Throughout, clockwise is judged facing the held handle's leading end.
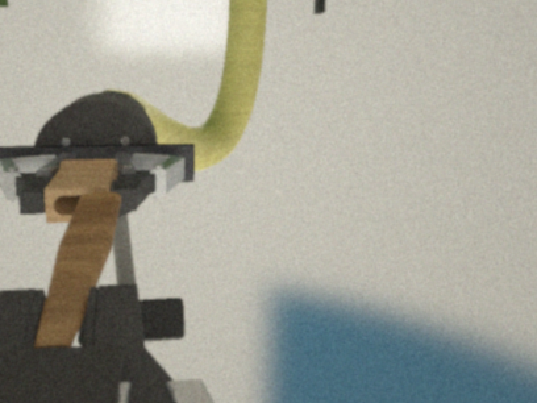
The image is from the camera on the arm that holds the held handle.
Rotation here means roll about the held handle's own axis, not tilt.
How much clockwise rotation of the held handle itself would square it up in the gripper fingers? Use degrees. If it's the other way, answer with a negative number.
0.0
